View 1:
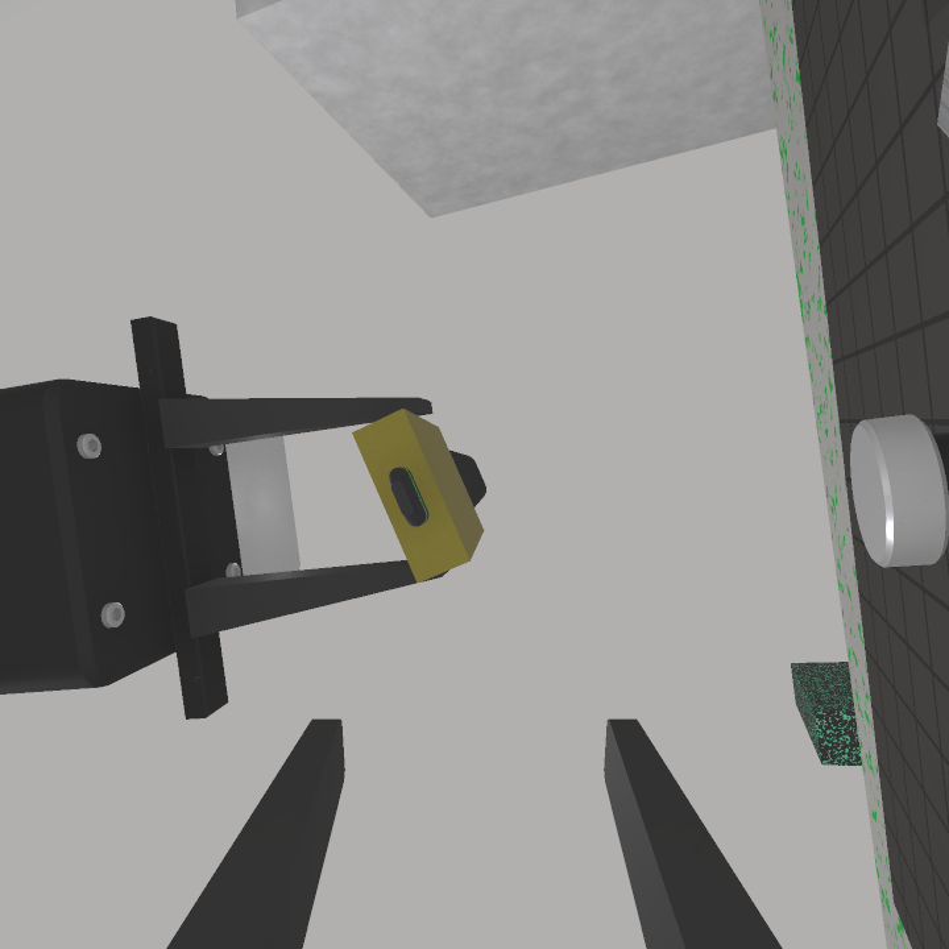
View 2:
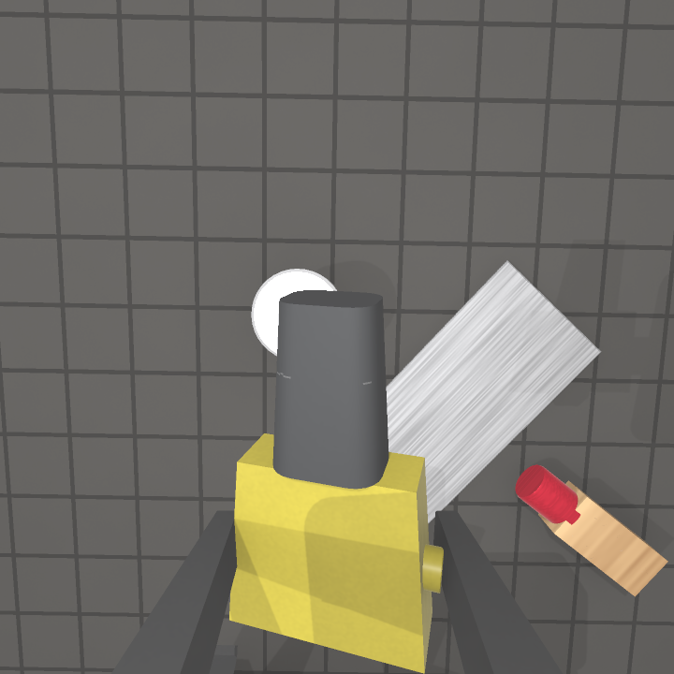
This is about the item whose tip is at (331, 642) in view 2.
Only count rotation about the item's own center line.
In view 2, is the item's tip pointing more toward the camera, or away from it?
away
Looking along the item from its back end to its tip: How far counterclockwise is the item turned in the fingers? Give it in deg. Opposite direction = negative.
-17
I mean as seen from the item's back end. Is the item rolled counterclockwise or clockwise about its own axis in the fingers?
clockwise
